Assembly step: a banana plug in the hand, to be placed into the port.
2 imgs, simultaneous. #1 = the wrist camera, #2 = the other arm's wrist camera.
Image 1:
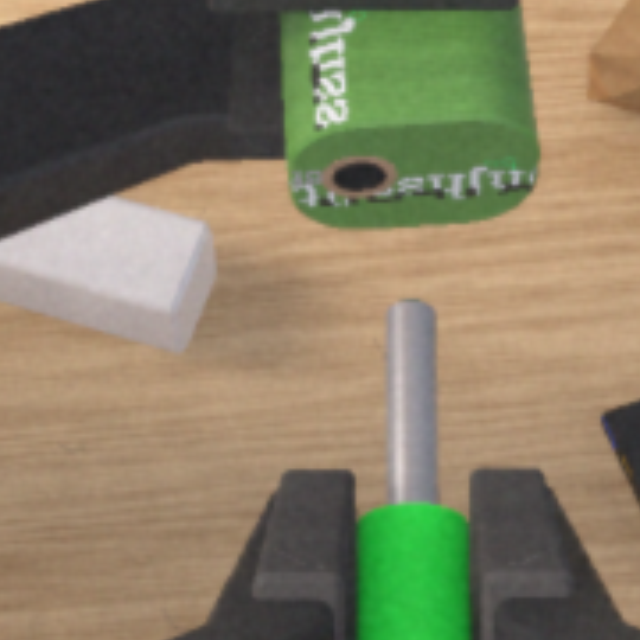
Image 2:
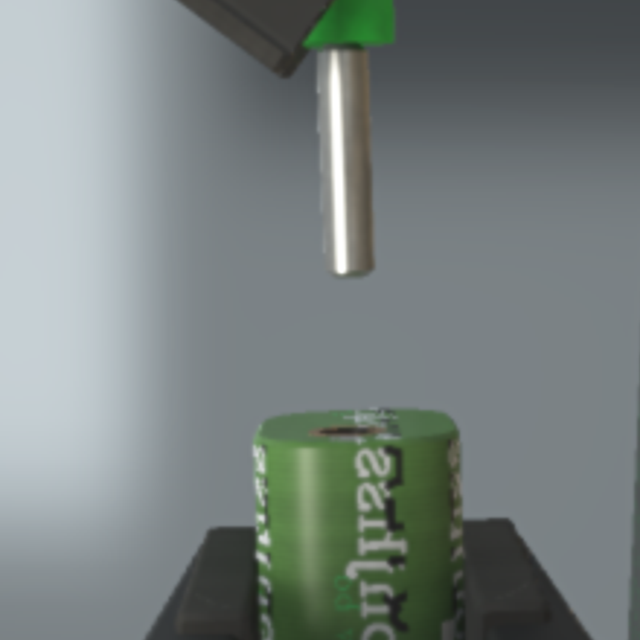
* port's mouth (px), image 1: [359, 176]
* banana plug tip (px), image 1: [411, 307]
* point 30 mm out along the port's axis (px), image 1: [383, 525]
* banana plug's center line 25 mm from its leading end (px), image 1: [413, 616]
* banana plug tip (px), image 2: [349, 276]
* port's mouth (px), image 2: [347, 431]
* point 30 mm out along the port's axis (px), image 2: [334, 38]
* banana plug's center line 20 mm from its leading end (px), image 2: [341, 17]
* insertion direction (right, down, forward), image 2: [0.03, 1.00, 0.09]
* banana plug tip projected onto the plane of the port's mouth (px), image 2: [354, 425]
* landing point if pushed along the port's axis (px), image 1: [400, 178]
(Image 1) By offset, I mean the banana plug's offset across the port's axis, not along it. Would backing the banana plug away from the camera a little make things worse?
Yes
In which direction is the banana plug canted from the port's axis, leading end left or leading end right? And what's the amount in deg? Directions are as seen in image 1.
right, 4°
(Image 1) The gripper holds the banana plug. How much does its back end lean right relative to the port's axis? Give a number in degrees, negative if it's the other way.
-4
